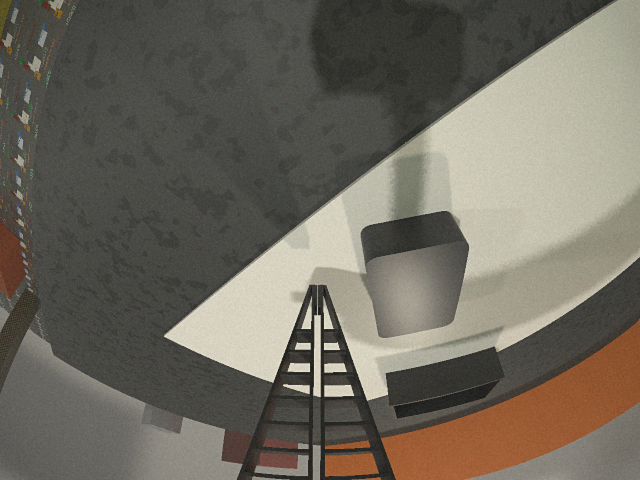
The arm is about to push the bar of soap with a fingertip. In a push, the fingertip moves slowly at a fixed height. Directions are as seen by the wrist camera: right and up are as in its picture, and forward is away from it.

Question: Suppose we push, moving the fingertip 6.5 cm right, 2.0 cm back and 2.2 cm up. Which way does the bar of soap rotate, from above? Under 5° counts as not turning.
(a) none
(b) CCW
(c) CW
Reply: c

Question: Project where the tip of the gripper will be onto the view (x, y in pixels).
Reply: (442, 251)

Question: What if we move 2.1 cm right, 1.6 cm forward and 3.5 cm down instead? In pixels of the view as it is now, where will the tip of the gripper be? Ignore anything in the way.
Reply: (350, 337)

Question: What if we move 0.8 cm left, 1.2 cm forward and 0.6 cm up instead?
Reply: (304, 275)

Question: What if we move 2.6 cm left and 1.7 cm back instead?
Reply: (267, 295)

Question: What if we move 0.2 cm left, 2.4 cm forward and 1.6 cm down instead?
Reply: (314, 306)

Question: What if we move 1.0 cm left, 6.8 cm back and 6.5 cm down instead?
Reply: (291, 468)

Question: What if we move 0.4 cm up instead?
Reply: (317, 283)
